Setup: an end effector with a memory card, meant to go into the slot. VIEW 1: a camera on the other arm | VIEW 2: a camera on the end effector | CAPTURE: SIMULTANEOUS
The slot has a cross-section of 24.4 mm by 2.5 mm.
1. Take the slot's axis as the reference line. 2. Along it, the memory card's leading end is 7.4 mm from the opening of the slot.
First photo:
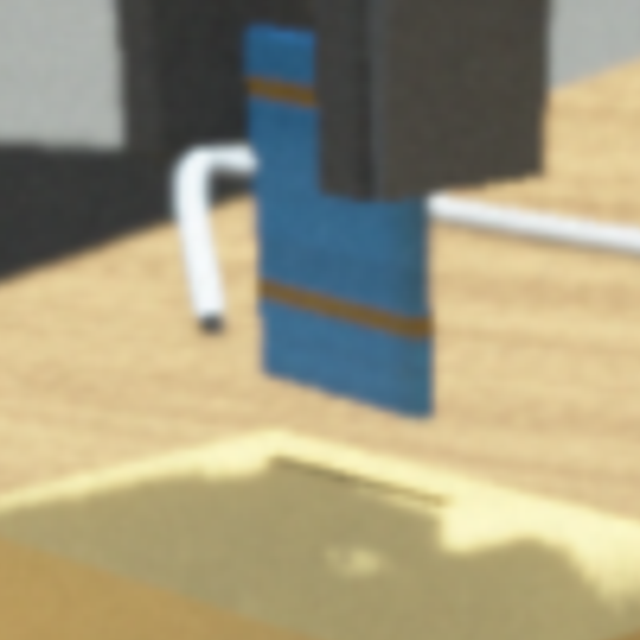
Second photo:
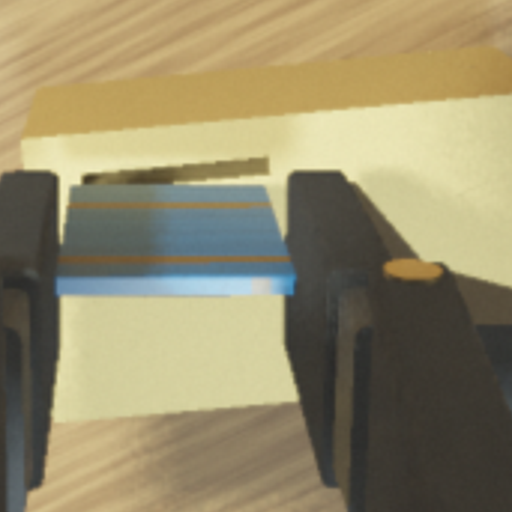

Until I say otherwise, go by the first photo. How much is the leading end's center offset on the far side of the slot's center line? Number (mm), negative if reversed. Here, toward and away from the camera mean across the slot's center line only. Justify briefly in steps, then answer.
The first photo: leading end at (345, 397), slot at (358, 479)
The second photo: leading end at (167, 192), slot at (175, 174)
Let g be the gap along the axis, d the offset away from the first photo's camera, and s the offset to the right in the first photo
s ≈ -0.9 mm
In the first photo it looks 7.4 mm out along the axis: 0.97 g + 0.26 d = 7.4
In the second photo it looks -1.2 mm across the axis (right is positive): -0.74 d + 0.67 s = -1.2
Solving: g = 7.4 mm, d = 0.8 mm
Final answer: 0.8

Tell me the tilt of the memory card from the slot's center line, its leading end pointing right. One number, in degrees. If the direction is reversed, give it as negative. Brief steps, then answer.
Leading end at (345, 397)
10 mm back along its center line: (342, 288)
If it were straight, that would be at (342, 288)
The difference has a component of 0.0 px left
At about 11.3 px/mm, that's 0.0 / 11.3 = 0.0 mm
Its tail end leans asin(0.0 / 10) = 0° that way
Final answer: 0

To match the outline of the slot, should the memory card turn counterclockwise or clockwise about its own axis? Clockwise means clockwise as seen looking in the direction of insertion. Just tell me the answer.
Counterclockwise
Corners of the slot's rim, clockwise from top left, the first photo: (260, 458), (281, 453), (460, 501), (439, 506)
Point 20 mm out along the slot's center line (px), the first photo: (351, 262)
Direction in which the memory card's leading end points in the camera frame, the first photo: [0.02, 0.95, 0.30]
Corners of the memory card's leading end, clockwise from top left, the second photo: (69, 184), (264, 184), (264, 200), (70, 201)
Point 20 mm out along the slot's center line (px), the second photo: (181, 223)
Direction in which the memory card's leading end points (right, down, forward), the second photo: [-0.01, -0.22, 0.98]
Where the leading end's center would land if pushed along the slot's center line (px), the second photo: (165, 175)
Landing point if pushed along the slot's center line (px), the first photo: (348, 476)
